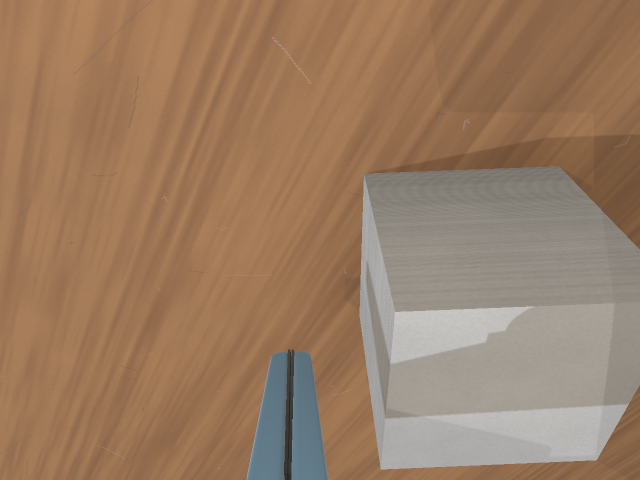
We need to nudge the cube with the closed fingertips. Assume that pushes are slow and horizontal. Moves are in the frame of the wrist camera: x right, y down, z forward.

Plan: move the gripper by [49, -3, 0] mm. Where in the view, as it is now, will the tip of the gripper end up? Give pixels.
[479, 351]

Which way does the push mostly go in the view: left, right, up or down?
right

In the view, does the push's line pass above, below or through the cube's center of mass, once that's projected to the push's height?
Through it

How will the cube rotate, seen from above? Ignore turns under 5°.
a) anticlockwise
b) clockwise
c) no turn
c
